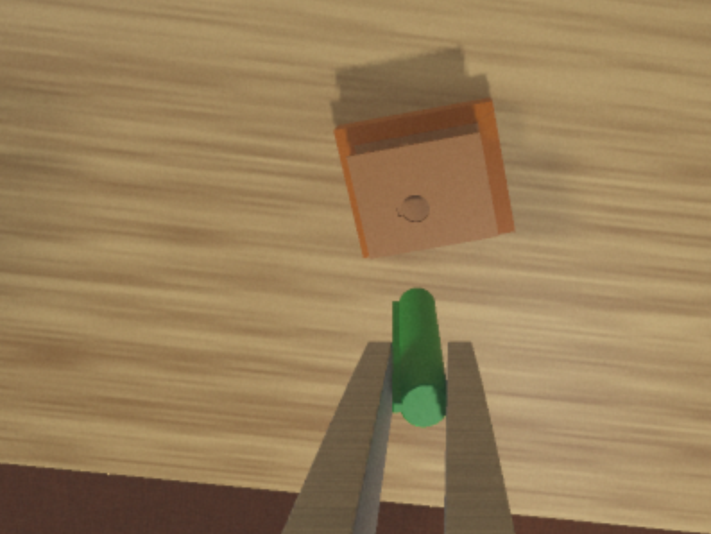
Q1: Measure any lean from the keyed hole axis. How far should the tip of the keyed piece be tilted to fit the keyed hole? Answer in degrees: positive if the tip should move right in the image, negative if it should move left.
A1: +5°
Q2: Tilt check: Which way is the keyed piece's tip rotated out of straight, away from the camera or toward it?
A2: The tip is rotated 2° away from the camera.
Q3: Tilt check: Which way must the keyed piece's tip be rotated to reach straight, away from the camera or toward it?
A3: The tip must be rotated 2° toward the camera.
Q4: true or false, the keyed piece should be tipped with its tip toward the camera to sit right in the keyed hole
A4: true
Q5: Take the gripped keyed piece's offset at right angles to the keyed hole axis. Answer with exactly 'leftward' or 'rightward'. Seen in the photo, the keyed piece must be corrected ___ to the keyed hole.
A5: leftward
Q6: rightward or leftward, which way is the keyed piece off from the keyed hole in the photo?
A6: rightward
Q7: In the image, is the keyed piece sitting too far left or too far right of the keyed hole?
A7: Right
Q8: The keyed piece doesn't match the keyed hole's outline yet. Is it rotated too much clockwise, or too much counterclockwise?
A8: It's rotated too much clockwise.
